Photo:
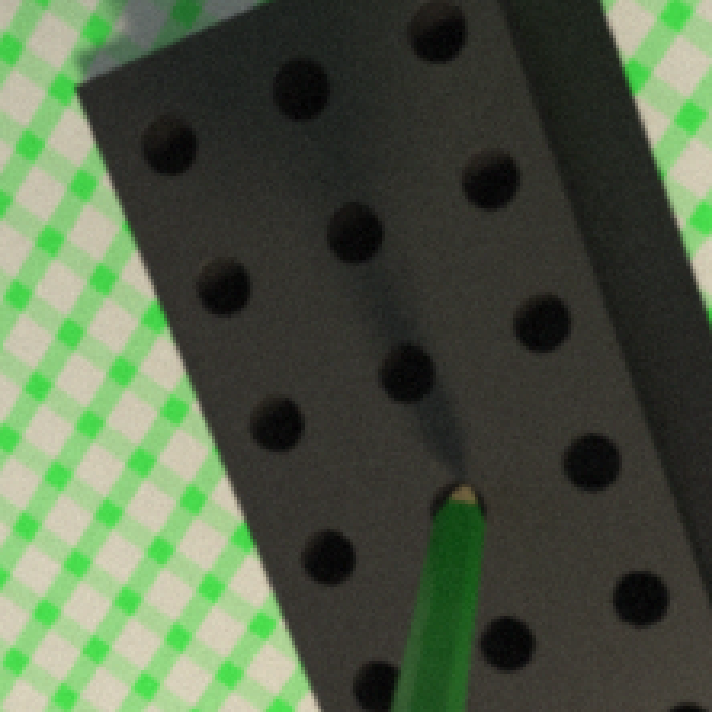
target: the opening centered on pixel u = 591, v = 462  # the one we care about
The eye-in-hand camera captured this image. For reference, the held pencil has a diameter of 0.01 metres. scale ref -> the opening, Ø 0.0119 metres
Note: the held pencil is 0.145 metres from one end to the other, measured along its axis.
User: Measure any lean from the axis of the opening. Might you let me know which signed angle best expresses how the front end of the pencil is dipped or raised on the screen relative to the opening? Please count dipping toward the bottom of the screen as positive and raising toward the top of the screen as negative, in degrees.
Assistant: -16°
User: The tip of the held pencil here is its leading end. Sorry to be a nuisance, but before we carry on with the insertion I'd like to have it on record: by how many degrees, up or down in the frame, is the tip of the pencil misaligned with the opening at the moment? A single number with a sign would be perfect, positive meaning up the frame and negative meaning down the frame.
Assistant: +16°
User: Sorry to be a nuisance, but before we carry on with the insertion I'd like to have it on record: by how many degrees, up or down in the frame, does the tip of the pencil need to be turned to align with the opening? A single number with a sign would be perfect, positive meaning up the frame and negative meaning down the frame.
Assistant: -16°
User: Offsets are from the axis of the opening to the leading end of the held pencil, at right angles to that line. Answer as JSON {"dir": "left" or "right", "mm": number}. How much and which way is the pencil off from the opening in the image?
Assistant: {"dir": "left", "mm": 26}
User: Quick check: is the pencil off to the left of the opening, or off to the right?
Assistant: It's off to the left.
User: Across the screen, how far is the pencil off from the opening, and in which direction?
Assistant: 26 mm to the left
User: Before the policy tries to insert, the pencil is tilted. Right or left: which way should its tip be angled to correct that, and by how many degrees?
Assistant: Right, 7 degrees
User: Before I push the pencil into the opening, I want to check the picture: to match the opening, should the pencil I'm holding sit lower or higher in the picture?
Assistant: higher
